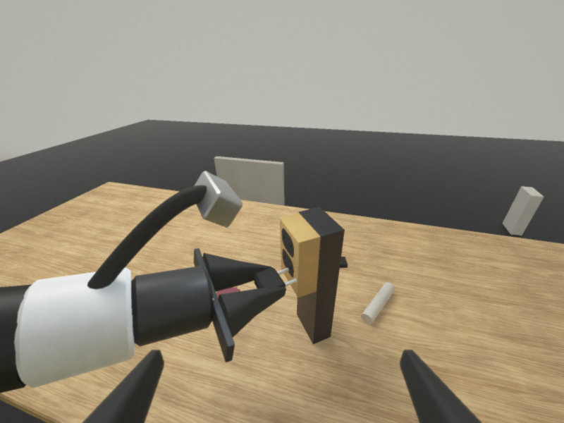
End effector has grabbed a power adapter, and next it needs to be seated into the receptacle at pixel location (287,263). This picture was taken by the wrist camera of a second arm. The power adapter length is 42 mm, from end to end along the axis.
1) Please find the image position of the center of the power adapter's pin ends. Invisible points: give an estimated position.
(292, 274)
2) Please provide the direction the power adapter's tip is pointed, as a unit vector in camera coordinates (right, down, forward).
[0.89, -0.25, 0.38]
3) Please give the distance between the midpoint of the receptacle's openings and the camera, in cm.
31.7 cm
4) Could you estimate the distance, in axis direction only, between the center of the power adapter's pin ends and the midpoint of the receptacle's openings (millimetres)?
2.3 mm
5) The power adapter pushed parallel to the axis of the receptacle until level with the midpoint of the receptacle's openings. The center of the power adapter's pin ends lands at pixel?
(294, 274)
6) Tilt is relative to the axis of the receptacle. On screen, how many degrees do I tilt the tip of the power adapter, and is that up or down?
3.6°, down
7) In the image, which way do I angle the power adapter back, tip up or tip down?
Tip down
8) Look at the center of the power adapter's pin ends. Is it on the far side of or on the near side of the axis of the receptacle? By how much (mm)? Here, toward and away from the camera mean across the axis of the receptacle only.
Hard to tell from this view: probably between 16.0 mm to the near side and 2.0 mm to the far side. A closer look or another angle would help.
